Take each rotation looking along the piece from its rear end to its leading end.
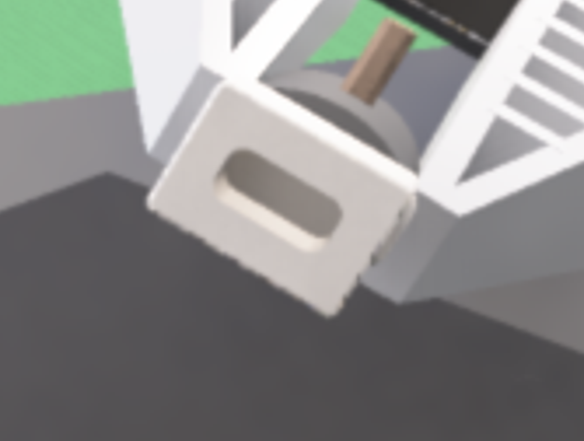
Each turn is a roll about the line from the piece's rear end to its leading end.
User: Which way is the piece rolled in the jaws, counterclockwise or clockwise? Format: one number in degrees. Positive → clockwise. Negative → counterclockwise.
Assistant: 0
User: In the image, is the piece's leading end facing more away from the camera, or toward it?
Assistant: toward
